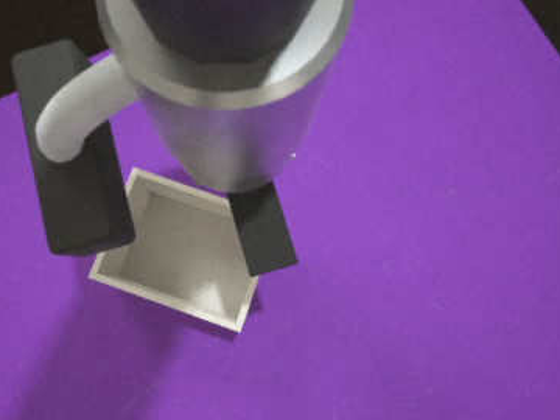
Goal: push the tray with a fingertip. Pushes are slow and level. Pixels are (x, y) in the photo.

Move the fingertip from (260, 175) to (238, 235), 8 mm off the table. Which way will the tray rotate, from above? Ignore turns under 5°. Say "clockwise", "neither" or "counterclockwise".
clockwise
